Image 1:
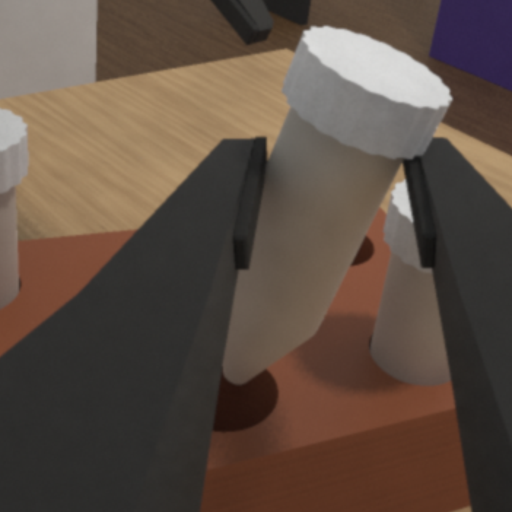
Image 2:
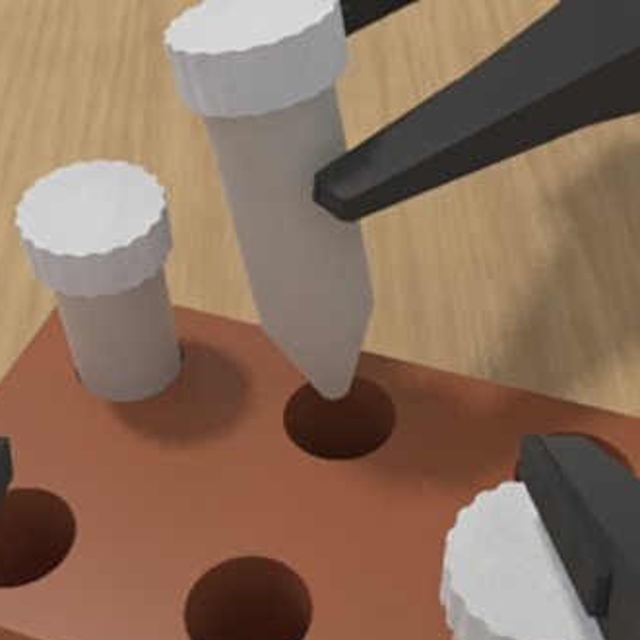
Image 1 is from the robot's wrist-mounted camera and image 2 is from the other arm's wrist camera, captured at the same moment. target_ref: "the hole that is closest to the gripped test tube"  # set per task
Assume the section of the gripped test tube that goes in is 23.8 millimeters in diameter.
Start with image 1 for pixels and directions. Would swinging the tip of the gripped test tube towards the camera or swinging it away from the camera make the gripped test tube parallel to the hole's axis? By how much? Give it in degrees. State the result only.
towards, 1.3°
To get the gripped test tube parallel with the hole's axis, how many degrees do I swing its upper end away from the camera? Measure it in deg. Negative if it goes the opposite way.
1.3
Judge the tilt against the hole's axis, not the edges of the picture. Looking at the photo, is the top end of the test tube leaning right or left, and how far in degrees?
Right, 13.4°
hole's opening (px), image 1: [224, 390]
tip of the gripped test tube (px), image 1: [236, 374]
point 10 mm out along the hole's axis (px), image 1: [228, 357]
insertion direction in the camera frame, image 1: [-0.17, 0.89, 0.43]
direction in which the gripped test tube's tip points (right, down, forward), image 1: [-0.39, 0.82, 0.41]
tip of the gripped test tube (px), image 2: [335, 390]
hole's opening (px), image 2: [339, 416]
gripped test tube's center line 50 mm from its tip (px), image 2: [287, 180]
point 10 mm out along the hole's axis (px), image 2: [338, 385]
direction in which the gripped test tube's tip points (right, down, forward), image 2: [0.20, 0.73, 0.65]
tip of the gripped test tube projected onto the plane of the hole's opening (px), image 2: [335, 408]
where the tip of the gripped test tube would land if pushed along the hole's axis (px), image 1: [233, 394]
